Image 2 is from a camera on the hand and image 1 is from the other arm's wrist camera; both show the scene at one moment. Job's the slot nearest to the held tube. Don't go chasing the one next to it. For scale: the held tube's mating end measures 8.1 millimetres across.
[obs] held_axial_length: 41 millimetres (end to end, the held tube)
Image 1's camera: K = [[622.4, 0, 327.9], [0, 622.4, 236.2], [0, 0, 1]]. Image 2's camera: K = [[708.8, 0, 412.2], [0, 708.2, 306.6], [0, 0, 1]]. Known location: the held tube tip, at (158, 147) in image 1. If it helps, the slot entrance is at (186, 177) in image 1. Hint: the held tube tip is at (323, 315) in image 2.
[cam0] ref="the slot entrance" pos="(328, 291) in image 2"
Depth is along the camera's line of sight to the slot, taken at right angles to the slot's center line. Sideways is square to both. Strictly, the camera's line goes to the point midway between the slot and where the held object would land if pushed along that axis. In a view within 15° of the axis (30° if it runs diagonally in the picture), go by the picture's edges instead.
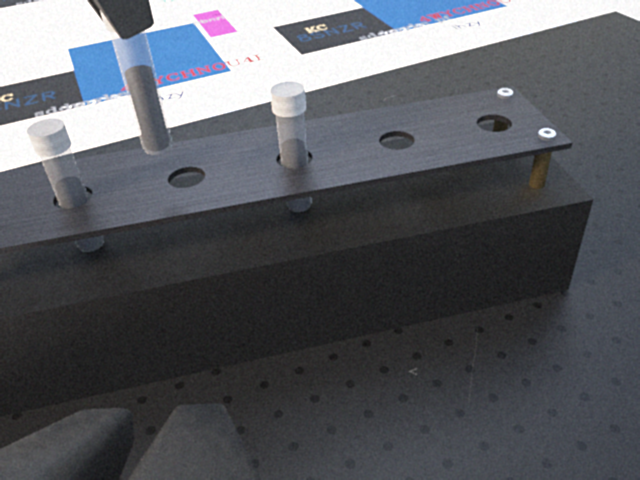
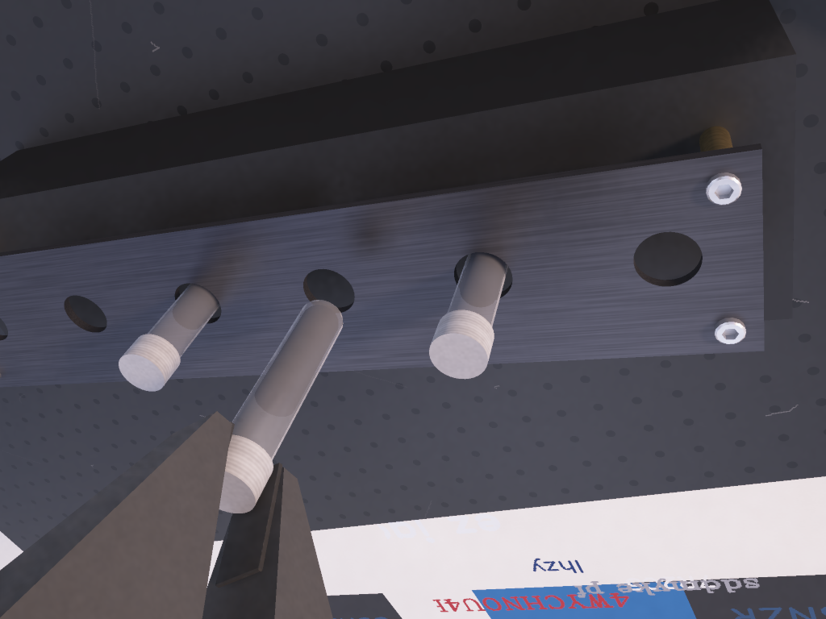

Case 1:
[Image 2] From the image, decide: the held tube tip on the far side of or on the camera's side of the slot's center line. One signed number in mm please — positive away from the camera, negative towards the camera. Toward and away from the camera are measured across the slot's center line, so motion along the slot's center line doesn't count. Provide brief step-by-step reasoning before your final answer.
Image 2: tip at (323, 315), slot at (328, 291)
Image 1: tip at (158, 147), slot at (186, 177)
Let g be the gap along the axis, d the offset away from image 2's camera, and s the offset to the right in image 2
s ≈ 1.5 mm
In image 2 it looks 4.3 mm out along the axis: 0.67 g + 0.74 d - 0.01 s = 4.3
In image 1 it looks -5.5 mm across the axis (right is positive): 0.74 d - 0.68 s = -5.5
Solving: g = 13.1 mm, d = -6.1 mm
Final answer: -6.1
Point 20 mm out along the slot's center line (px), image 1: (172, 116)
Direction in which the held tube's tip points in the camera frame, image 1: [0.05, 0.76, 0.64]
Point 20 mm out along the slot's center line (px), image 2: (291, 355)
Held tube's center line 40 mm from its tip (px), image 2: (225, 488)
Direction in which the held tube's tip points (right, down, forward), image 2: [0.25, -0.59, 0.76]
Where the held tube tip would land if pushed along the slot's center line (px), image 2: (346, 275)
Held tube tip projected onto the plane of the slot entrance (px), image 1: (168, 186)
